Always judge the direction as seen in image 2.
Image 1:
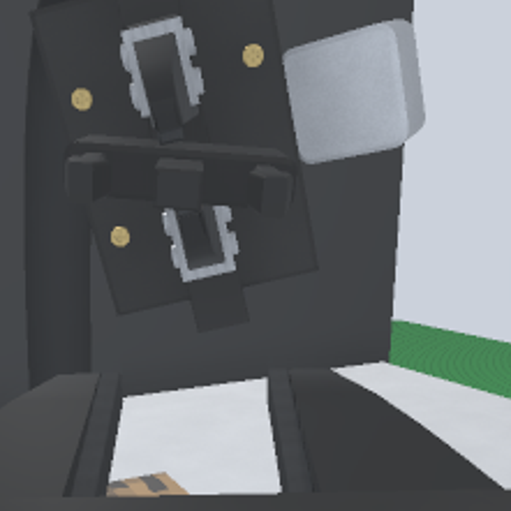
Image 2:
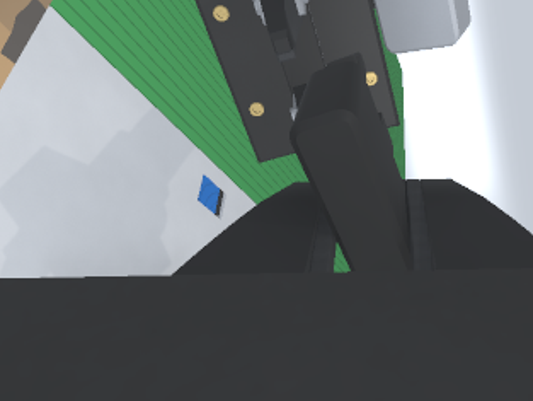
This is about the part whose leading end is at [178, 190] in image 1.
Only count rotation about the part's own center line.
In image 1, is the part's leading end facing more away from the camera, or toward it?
Toward
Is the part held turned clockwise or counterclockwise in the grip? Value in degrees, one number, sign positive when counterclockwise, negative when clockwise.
+17
